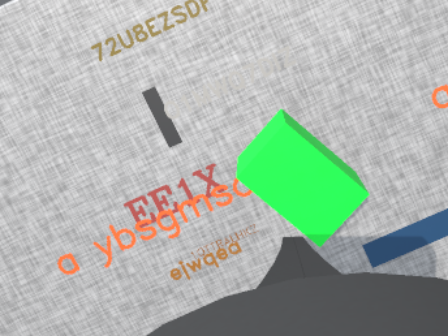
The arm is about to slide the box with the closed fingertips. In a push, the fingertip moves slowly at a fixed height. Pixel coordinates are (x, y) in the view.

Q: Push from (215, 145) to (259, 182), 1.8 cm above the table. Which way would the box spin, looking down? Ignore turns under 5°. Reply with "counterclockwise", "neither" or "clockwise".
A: counterclockwise
